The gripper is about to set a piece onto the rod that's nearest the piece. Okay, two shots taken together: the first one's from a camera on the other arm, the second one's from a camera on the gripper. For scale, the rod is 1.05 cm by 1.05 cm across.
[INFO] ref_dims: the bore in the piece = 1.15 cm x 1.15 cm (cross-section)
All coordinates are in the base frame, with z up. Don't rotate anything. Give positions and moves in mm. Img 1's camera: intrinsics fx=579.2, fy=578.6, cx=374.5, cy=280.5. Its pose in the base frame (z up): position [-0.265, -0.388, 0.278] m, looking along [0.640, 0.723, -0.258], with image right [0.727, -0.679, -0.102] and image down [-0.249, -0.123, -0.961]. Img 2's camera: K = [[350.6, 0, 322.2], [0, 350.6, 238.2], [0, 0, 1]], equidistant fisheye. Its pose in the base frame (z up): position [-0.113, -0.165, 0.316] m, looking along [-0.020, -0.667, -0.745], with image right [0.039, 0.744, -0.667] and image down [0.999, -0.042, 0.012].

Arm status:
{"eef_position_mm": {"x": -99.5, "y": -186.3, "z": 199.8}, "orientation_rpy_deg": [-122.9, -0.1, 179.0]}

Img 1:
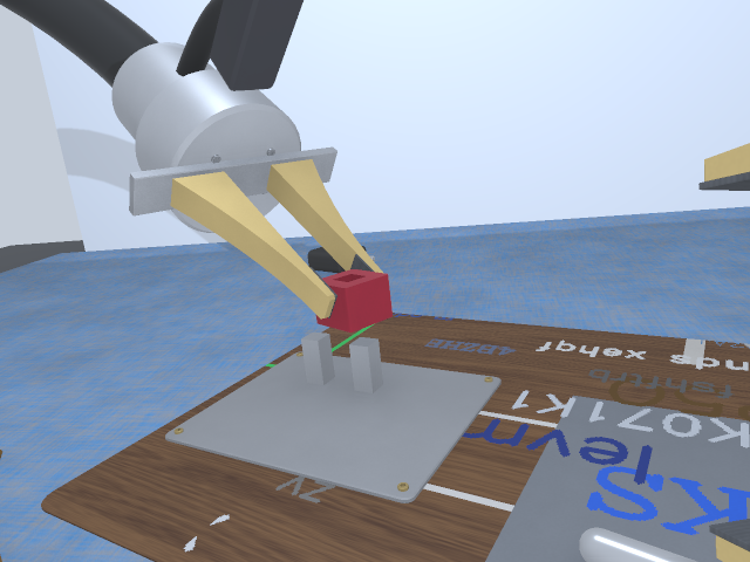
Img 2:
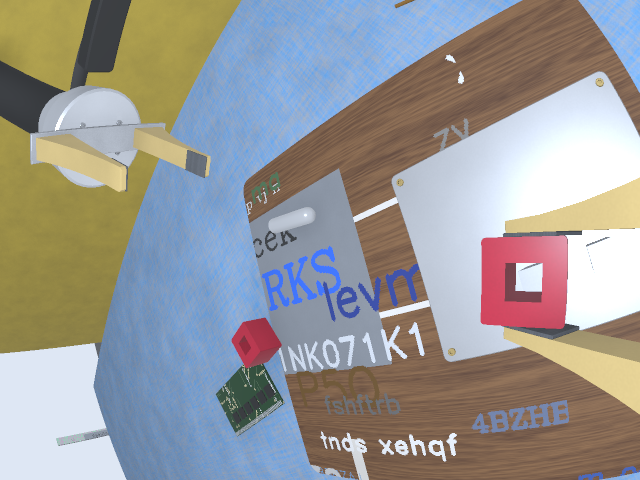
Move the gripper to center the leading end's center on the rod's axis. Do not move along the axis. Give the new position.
{"x": -96.0, "y": -187.0, "z": 199.8}
